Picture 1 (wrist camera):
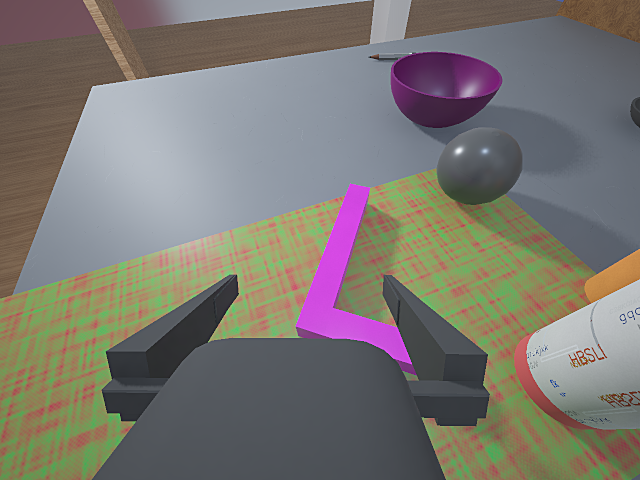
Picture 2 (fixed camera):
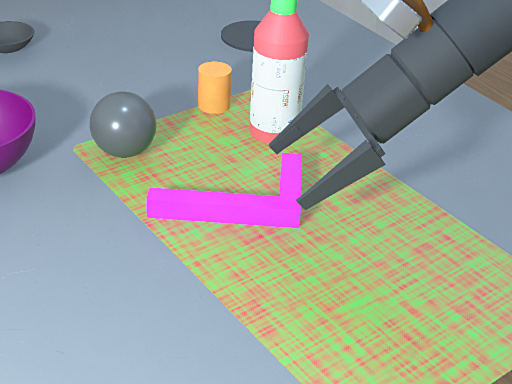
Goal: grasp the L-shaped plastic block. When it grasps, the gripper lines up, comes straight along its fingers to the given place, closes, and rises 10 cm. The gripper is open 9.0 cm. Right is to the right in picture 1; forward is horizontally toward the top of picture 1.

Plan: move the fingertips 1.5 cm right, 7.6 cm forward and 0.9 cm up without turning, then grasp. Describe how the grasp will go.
The fingers miss it, and close on air.

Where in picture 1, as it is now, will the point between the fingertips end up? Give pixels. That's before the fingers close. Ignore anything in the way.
(331, 188)
